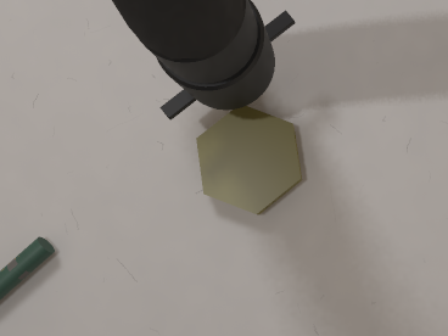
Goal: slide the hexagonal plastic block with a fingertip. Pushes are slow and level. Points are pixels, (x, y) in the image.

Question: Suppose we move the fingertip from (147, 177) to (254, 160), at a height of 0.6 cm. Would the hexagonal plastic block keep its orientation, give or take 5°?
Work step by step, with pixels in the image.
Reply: In the image, it goes mostly right.
The center of mass is at (250, 159).
The push's line passes through the center of mass.
Pushing right, through the center of mass, slides it with almost no turn.
Answer: Yes
